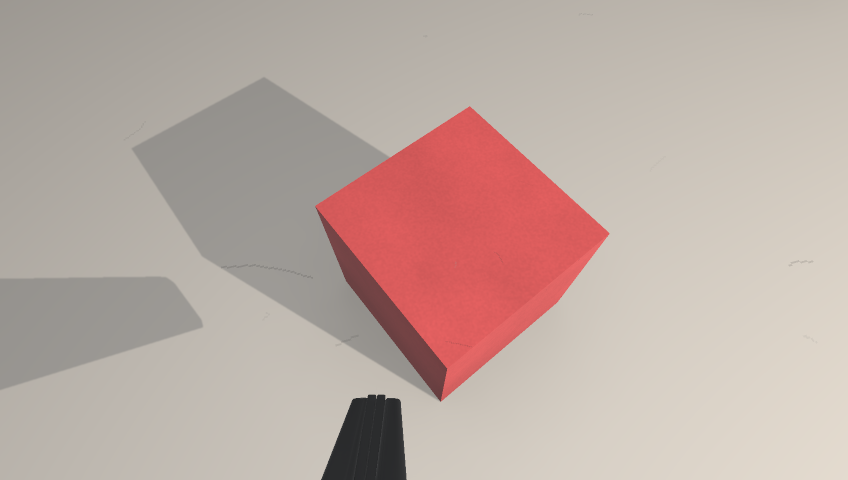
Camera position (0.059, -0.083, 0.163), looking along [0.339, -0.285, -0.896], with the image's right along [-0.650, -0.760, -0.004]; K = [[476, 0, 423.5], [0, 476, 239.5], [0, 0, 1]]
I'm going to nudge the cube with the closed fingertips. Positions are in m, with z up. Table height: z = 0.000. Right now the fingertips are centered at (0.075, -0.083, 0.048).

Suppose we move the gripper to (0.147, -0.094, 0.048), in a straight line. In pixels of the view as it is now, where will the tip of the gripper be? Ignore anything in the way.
(252, 186)

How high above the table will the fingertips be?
0.048 m

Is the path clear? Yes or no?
Yes

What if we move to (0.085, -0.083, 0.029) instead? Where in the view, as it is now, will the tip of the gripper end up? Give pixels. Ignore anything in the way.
(360, 391)

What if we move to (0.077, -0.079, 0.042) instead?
(361, 420)

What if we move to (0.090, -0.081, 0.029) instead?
(343, 383)

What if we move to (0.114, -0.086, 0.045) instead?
(294, 290)

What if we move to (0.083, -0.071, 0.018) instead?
(335, 432)

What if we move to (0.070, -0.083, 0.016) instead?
(400, 442)

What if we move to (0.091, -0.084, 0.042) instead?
(342, 365)
